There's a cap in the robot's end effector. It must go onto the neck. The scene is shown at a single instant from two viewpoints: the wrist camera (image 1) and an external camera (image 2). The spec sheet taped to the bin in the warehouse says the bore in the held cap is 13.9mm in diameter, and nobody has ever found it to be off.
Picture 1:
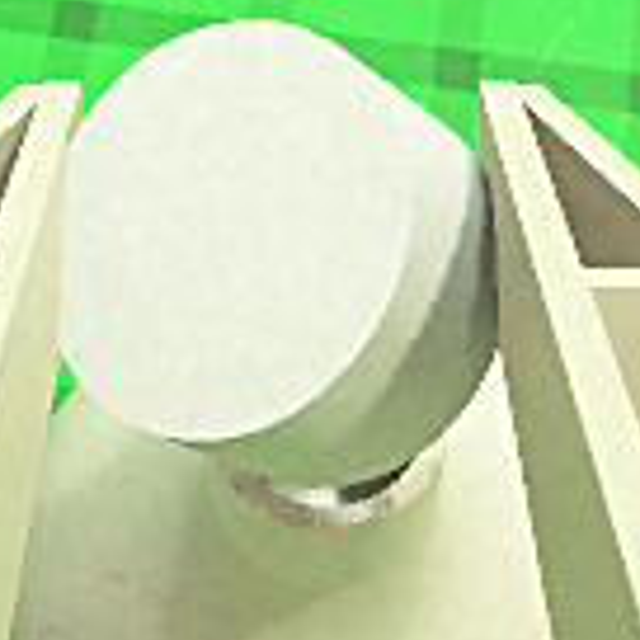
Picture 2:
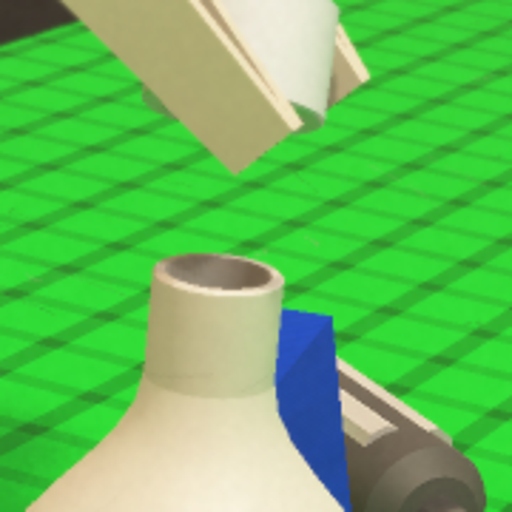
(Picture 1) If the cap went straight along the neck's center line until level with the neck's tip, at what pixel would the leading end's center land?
[329, 402]

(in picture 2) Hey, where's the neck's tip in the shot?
[218, 272]

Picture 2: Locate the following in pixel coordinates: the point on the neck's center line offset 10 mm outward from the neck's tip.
[227, 174]

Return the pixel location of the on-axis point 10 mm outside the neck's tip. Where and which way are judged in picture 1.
[331, 332]

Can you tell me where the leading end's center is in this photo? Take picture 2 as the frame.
[232, 112]

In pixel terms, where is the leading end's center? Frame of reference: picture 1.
[334, 286]

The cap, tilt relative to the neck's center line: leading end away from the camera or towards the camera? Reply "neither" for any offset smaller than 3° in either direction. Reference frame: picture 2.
towards

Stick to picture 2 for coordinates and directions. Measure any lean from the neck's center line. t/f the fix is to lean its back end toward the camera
true

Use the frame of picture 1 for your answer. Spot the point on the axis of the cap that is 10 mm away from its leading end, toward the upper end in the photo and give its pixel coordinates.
[234, 229]

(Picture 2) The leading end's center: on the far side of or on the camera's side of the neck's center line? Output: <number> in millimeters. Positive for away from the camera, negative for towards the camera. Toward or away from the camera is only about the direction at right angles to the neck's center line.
-0.1

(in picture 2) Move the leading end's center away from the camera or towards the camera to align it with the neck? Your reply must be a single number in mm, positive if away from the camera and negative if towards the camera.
0.1

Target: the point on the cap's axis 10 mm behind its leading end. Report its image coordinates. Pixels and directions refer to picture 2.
[246, 13]

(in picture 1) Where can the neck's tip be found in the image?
[327, 402]

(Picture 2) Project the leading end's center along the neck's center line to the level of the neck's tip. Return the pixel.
[218, 272]

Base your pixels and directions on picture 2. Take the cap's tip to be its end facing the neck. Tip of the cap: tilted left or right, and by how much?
Left by 2.9°

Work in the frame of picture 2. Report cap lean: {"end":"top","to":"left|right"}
{"end":"top","to":"right"}

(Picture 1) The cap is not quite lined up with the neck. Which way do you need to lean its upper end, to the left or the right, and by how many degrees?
To the right, 26.4°

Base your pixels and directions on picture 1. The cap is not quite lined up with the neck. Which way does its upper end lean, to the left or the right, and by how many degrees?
To the left, 26.4°
